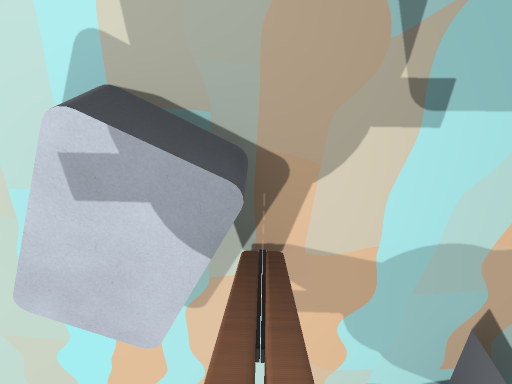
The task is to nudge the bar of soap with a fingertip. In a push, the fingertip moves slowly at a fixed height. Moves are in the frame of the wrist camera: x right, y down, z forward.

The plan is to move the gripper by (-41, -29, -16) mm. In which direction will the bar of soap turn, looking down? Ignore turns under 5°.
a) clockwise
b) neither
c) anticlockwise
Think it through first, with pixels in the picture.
The push goes from (262, 257) to (142, 180).
In the picture, it goes mostly left.
The center of mass is at (129, 232). Projected to the push's height, it's at (137, 219).
The push's line passes above the center of mass.
Pushing left, above the center of mass, turns it counterclockwise.
Answer: c

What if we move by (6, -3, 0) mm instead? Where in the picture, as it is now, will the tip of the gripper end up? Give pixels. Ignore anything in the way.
(278, 250)

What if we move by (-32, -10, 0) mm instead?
(180, 231)
